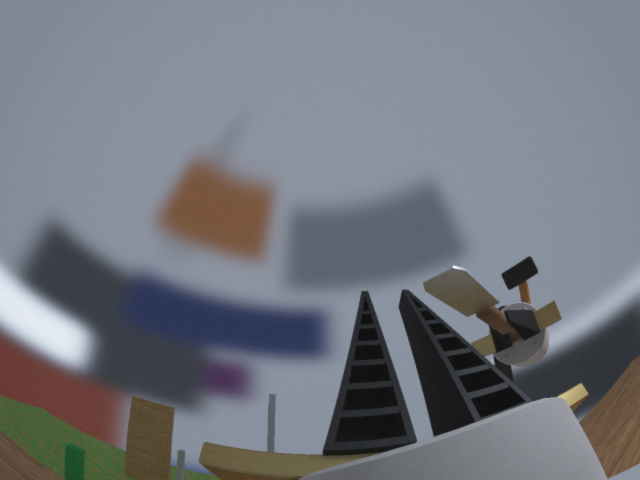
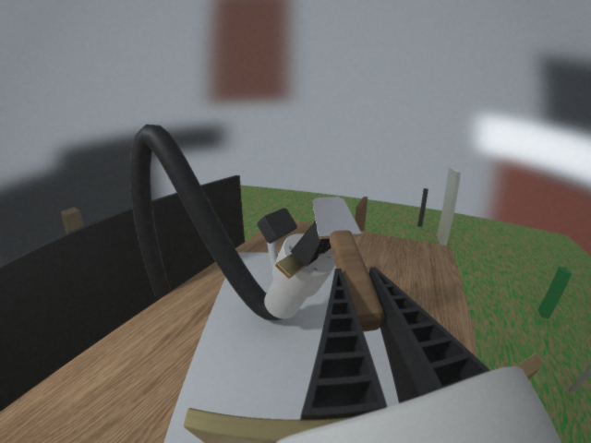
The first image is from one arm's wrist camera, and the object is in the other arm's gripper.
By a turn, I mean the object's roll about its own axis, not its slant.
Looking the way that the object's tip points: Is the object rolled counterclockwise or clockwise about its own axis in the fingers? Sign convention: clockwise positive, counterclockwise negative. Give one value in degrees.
-4
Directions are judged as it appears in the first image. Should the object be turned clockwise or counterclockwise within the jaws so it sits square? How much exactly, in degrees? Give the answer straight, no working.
4° counterclockwise
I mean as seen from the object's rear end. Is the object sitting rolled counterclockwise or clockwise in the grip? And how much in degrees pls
4° counterclockwise
